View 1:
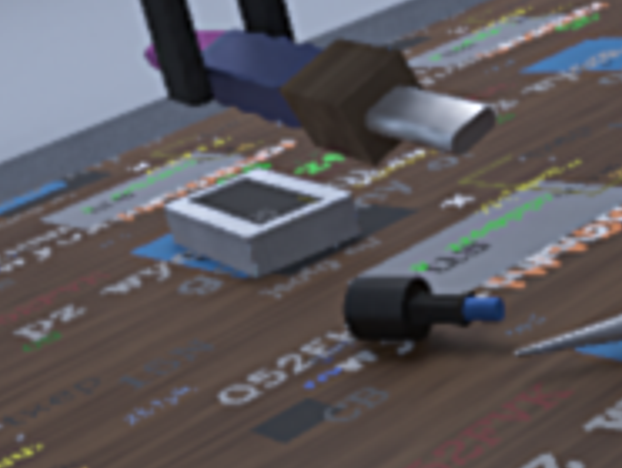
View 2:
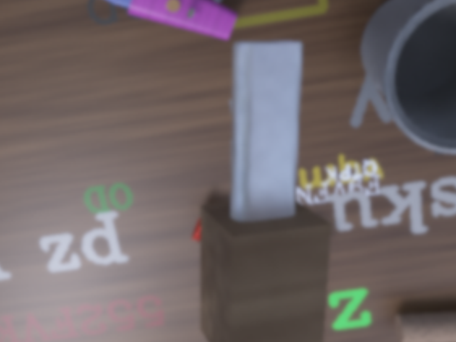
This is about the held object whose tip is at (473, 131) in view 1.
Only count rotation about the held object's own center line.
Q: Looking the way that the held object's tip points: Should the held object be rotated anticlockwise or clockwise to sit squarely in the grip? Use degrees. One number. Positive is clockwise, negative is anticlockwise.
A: -19
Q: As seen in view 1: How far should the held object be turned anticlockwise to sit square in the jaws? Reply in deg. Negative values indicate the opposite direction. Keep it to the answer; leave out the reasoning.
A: -19
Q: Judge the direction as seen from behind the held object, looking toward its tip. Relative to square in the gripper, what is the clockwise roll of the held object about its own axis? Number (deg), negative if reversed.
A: 19
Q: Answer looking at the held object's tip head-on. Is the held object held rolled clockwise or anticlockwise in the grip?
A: anticlockwise
